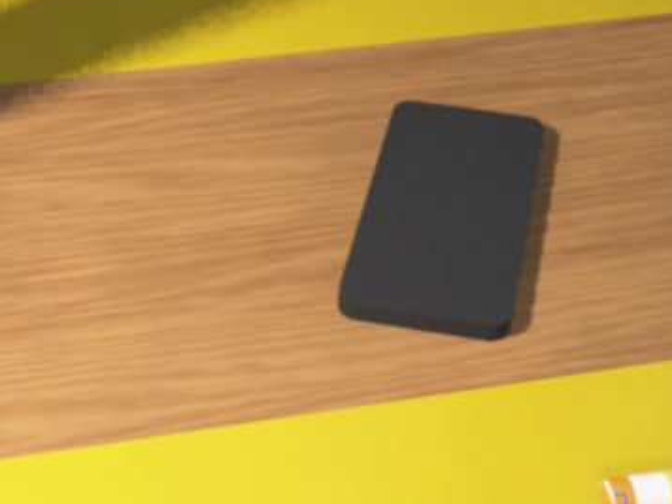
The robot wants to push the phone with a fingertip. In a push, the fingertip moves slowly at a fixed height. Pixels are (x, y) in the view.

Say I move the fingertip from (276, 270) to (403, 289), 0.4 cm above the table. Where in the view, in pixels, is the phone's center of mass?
(447, 210)

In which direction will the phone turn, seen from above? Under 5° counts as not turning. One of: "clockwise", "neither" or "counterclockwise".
counterclockwise
